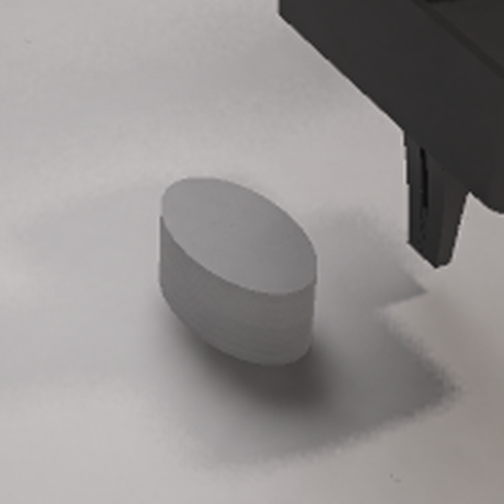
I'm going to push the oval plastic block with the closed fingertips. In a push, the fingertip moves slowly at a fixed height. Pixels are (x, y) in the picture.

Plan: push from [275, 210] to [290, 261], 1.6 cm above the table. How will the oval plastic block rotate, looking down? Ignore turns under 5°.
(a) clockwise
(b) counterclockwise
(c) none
a
